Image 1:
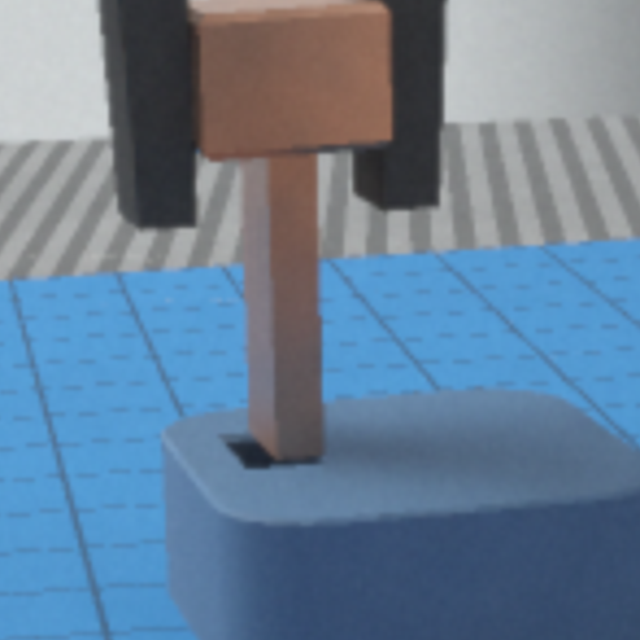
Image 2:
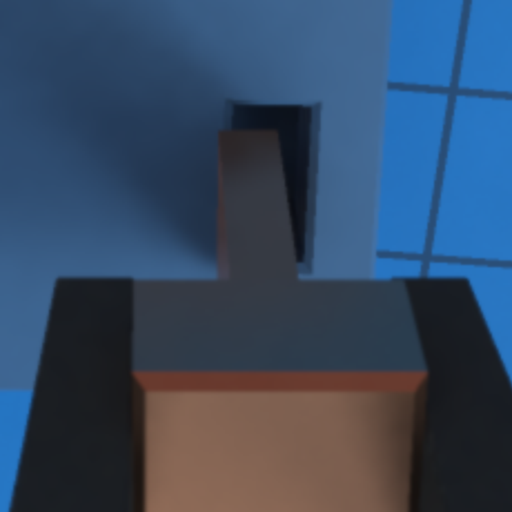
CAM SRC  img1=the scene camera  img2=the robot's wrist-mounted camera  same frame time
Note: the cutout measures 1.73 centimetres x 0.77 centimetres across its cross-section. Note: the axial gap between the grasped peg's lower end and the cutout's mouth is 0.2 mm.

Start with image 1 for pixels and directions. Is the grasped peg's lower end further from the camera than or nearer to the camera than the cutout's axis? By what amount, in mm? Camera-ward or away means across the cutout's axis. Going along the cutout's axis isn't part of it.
further, 1.7 mm
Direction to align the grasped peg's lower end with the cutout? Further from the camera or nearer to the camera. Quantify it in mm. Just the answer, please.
nearer, 1.7 mm
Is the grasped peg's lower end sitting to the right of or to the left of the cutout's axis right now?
right
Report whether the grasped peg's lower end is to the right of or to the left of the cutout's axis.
right
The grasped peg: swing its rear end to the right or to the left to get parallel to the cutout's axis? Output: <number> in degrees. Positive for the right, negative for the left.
0
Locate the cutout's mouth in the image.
[270, 448]
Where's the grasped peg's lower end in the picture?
[286, 443]
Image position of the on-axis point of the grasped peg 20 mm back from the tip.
[281, 271]
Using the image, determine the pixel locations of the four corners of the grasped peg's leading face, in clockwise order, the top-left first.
[249, 432], [295, 428], [324, 455], [276, 459]
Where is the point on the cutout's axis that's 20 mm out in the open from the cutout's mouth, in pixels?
[264, 276]
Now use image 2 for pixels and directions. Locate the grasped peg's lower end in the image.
[246, 200]
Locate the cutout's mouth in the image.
[269, 188]
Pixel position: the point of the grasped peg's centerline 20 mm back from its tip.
[256, 302]
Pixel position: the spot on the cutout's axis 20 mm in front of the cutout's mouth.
[282, 288]
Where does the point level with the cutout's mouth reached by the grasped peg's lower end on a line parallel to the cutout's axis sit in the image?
[246, 200]
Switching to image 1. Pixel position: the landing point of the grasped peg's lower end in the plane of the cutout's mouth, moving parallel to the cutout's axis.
[286, 444]
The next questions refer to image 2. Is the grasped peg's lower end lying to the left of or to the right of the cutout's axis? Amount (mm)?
left, 2.4 mm
